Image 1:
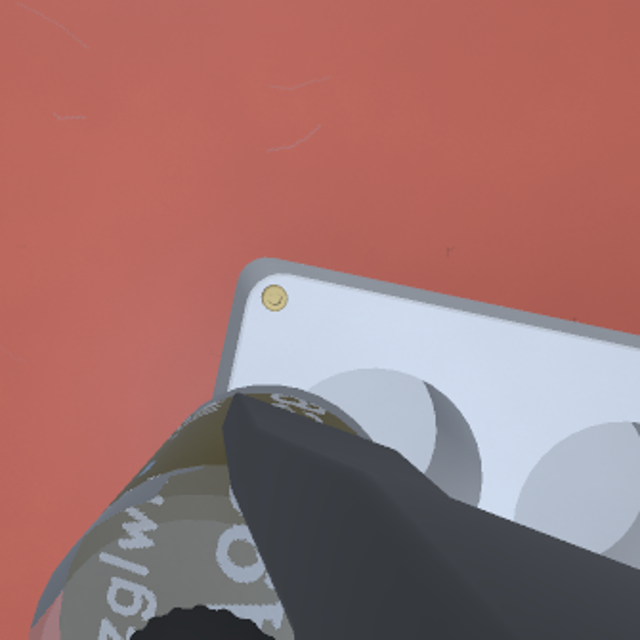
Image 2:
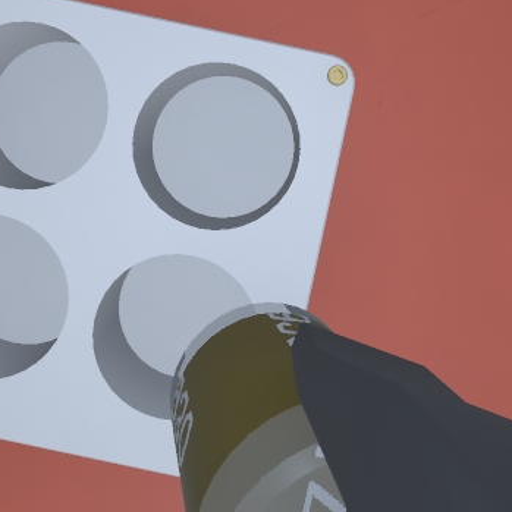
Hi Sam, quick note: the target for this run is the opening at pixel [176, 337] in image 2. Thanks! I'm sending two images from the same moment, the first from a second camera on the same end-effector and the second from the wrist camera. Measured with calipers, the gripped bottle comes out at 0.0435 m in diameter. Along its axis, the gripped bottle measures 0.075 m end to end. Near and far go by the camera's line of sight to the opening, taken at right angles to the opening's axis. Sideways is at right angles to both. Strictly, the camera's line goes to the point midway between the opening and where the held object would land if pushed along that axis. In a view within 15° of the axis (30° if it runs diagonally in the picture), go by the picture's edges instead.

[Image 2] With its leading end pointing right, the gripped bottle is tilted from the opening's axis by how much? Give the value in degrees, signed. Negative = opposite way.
-13.1
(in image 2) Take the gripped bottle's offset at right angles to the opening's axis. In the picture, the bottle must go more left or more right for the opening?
More left
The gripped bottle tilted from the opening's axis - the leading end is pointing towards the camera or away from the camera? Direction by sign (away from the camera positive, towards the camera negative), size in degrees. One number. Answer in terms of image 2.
-0.7
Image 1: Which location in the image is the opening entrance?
(372, 476)
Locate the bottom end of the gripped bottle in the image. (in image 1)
(274, 502)
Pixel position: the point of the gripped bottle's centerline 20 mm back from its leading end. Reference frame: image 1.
(260, 546)
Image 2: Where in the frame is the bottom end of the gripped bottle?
(261, 389)
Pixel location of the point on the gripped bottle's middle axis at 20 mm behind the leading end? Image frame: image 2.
(282, 432)
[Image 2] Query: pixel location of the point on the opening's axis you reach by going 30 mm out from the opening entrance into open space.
(157, 377)
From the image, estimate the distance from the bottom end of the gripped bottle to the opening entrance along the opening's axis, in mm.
24 mm
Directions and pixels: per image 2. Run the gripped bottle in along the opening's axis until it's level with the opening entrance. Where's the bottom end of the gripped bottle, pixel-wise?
(261, 354)
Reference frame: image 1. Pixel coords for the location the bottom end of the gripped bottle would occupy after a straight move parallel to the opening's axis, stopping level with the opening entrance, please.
(261, 454)
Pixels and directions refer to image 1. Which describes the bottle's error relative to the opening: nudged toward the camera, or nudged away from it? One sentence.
It's nudged toward the camera.
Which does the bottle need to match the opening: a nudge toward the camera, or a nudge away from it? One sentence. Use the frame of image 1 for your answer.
It needs a nudge away from the camera.
